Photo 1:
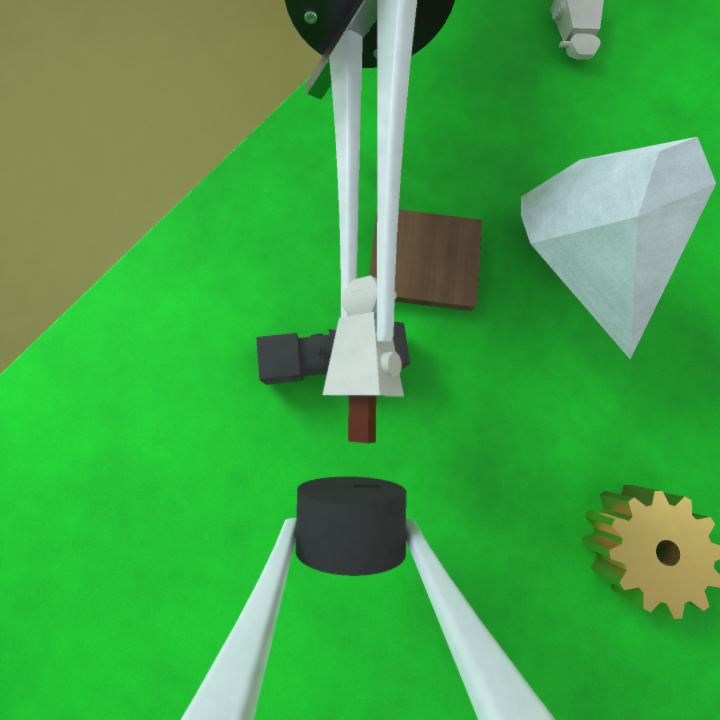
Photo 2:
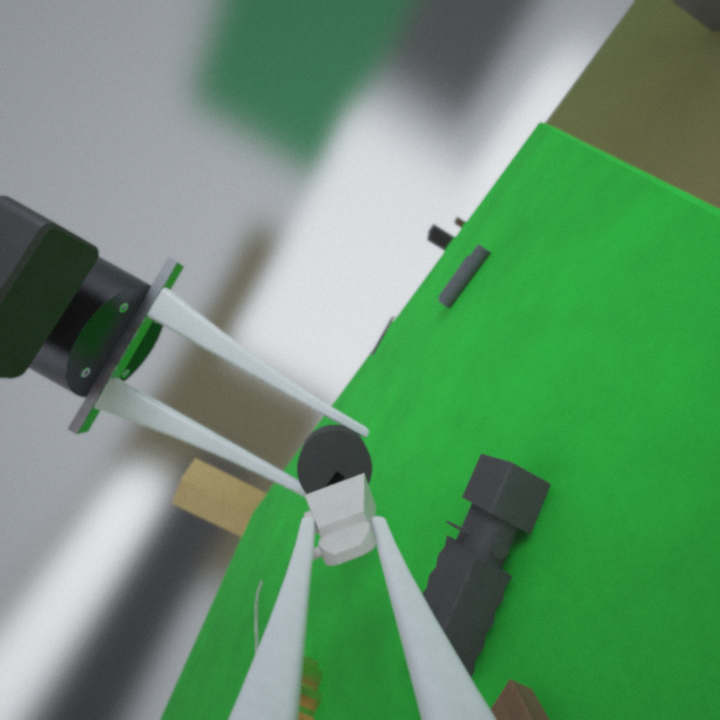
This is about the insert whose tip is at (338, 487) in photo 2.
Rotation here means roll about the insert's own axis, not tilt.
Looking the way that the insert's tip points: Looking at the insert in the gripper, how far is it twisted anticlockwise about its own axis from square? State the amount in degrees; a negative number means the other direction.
20
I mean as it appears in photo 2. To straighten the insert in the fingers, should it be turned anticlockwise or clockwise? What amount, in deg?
clockwise, 20 degrees
